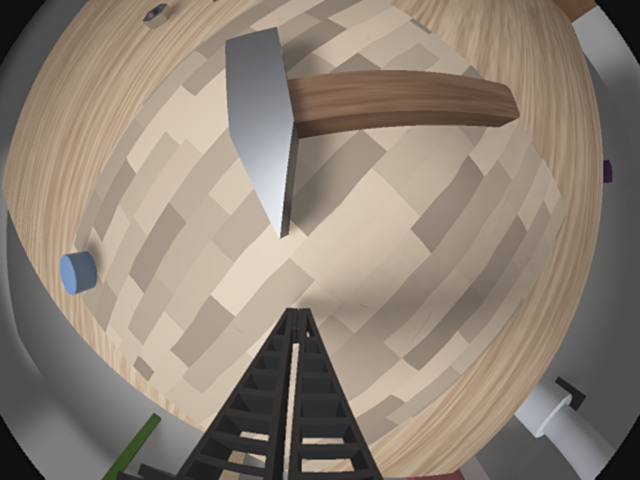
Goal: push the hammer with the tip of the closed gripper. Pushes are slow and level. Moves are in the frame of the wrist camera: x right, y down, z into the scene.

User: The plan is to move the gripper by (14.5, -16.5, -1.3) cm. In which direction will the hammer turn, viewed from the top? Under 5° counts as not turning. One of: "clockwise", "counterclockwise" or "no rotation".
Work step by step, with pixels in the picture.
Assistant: The push goes from (298, 316) to (492, 82).
In the picture, it goes mostly up.
The center of mass is at (276, 104). Projected to the push's height, it's at (279, 112).
The push's line passes right of the center of mass.
Pushing up, right of the center of mass, turns it counterclockwise.
Answer: counterclockwise
